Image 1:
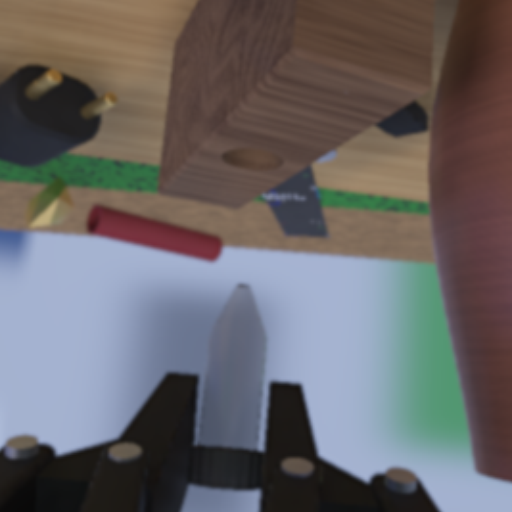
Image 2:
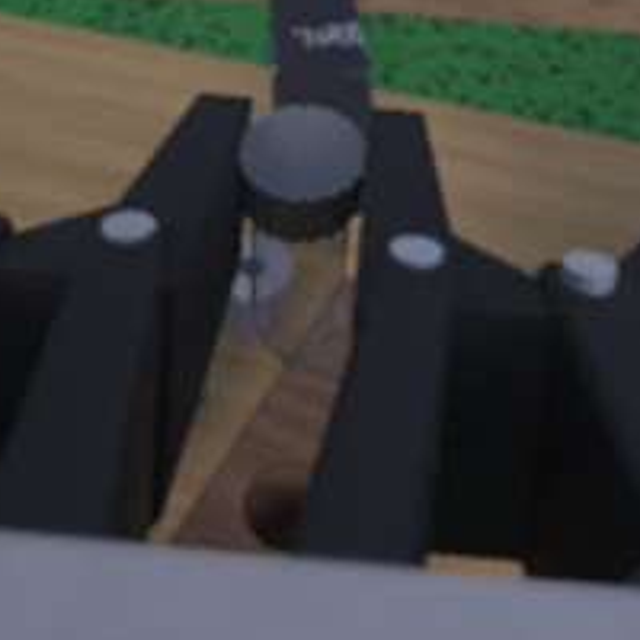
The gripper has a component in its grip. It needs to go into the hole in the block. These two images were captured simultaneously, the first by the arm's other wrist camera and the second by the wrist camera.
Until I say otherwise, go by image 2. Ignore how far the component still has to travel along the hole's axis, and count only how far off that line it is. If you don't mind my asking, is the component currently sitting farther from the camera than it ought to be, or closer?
farther
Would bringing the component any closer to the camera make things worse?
No
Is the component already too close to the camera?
No
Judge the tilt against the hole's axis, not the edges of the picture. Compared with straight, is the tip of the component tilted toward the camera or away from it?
The tip is tilted 4° away from the camera.
